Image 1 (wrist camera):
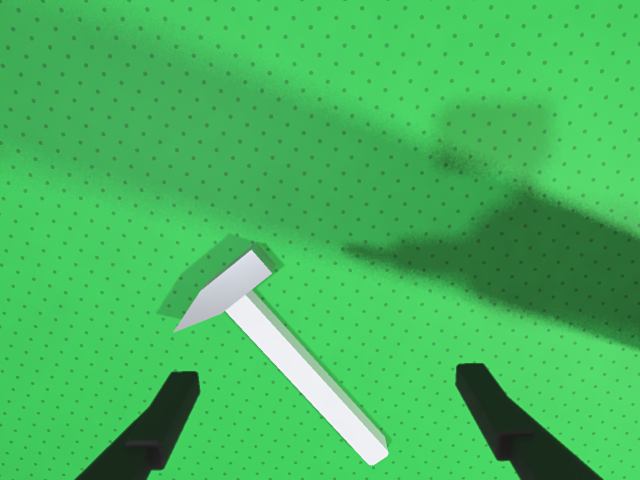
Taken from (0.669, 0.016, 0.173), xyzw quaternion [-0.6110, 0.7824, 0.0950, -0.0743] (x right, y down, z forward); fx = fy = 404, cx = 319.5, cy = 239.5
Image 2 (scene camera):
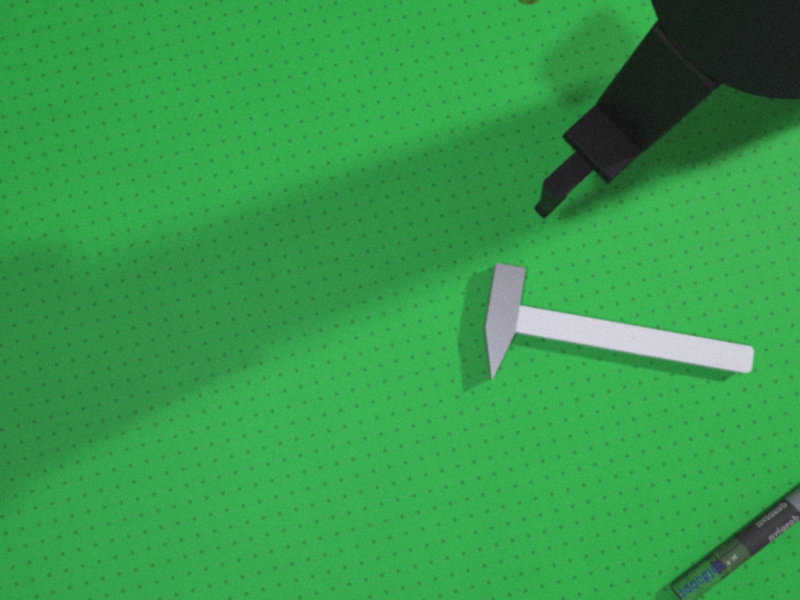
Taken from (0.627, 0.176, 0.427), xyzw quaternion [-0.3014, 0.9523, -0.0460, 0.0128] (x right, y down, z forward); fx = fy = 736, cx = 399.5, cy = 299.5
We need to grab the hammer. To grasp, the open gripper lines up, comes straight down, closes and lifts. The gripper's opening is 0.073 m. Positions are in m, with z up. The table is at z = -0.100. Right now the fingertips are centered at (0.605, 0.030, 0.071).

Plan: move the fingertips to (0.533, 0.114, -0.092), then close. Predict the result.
A finger hits the hammer on the way in.

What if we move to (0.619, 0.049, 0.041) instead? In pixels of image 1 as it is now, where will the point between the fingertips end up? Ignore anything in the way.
(264, 307)

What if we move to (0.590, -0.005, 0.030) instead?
(422, 331)

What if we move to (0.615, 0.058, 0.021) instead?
(251, 300)
